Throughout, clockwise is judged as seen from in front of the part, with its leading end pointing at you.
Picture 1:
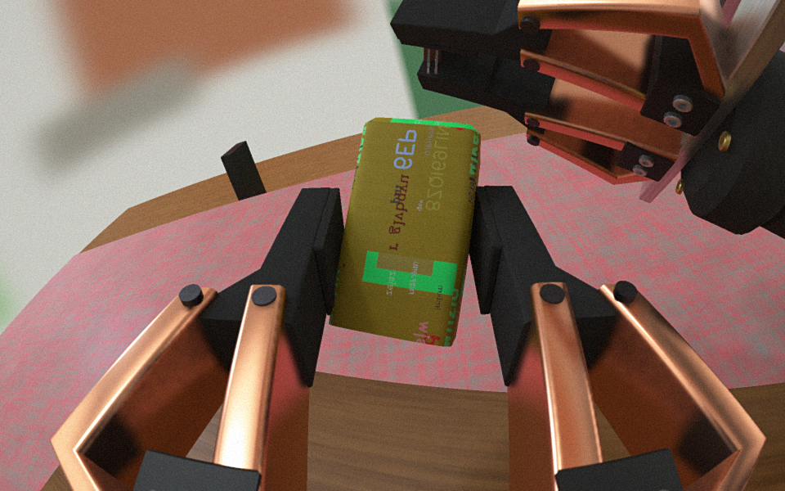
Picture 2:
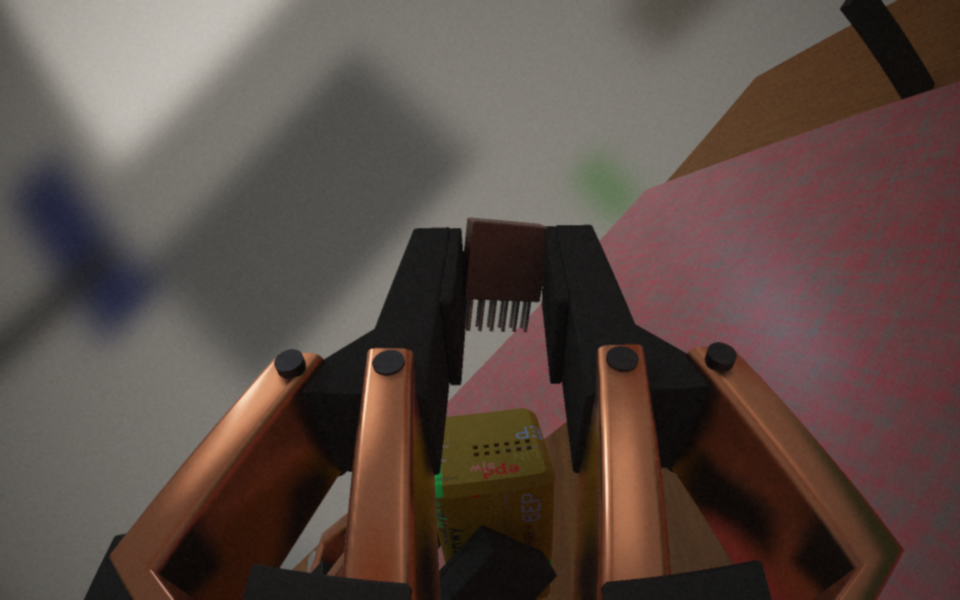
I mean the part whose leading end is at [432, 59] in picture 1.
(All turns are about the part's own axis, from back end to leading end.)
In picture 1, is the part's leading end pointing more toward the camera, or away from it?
Toward
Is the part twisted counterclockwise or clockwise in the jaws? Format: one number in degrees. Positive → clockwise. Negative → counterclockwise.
+16
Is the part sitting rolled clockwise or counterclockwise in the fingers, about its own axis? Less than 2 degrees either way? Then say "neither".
Clockwise
